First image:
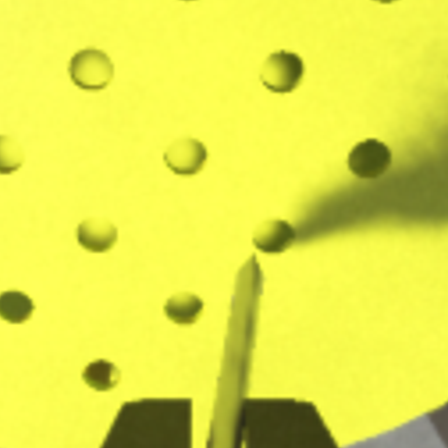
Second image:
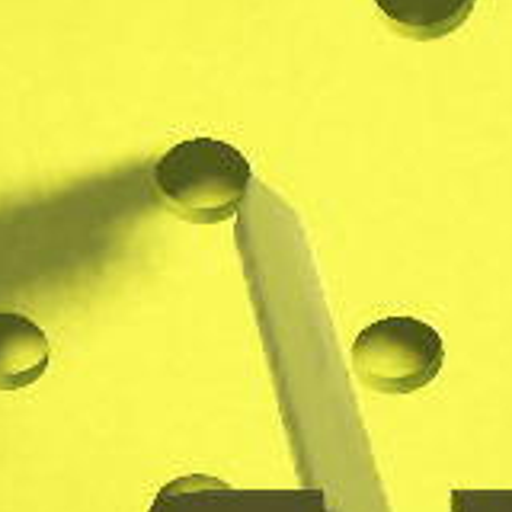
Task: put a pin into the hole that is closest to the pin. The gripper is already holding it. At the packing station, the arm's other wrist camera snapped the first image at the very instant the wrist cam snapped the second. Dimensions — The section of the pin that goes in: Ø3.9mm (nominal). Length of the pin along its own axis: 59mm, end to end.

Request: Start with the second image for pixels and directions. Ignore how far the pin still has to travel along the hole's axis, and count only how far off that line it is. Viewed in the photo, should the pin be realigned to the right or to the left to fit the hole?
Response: Left

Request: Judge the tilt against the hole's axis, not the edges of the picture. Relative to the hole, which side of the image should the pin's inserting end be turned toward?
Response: Right

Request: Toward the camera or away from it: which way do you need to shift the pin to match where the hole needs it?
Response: Away

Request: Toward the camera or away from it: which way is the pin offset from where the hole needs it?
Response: Toward
